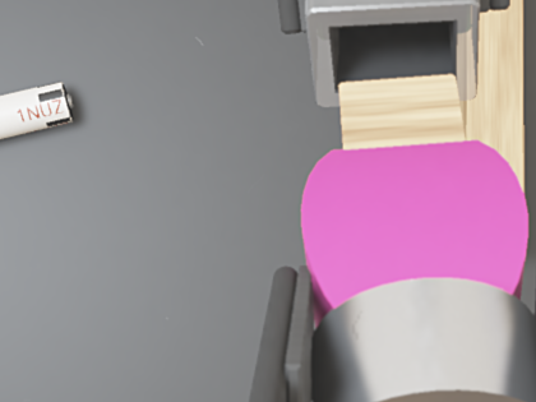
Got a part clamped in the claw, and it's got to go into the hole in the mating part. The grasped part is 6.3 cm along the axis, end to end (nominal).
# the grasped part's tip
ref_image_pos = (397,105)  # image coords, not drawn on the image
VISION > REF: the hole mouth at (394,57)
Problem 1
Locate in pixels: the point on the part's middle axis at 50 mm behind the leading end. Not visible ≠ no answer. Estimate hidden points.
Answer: (425,364)
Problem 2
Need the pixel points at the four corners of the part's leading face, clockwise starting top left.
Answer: (341,82), (451,74), (450,127), (345,135)
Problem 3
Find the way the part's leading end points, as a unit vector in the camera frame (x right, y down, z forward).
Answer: [-0.04, -0.79, 0.61]
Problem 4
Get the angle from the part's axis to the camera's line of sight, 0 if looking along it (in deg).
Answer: 44°
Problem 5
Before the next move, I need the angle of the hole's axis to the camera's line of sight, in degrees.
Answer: 42°
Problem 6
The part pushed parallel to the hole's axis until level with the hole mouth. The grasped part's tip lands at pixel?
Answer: (396,69)
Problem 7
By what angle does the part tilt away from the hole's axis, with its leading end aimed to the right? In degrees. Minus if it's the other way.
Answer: -3
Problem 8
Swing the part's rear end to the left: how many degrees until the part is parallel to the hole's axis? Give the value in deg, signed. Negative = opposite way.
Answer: 3
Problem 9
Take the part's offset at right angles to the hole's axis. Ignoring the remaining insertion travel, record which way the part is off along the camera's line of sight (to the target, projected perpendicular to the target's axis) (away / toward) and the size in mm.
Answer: Away, 2.6 mm
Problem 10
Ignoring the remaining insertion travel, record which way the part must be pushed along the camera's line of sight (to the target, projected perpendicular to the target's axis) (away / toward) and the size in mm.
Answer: Toward, 2.6 mm
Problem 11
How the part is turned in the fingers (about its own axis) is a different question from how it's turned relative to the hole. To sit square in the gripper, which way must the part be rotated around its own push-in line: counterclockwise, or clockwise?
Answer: It must be rotated clockwise, by 2 degrees.
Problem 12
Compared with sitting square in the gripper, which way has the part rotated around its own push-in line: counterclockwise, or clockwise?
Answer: It has rotated counterclockwise, by 2 degrees.
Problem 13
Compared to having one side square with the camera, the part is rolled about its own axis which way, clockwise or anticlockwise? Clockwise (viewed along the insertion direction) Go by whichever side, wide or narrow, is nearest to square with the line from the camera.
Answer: clockwise
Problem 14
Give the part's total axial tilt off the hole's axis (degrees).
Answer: 3°
